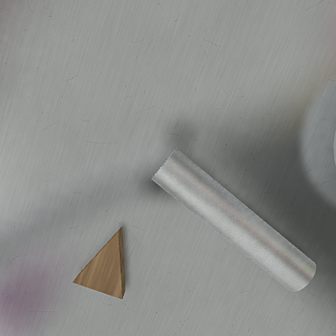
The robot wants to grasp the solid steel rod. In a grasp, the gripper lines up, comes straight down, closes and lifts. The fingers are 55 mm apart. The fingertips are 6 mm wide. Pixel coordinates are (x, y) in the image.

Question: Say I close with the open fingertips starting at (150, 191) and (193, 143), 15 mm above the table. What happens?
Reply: It swings in the fingers, since they grip too far from its center of mass.
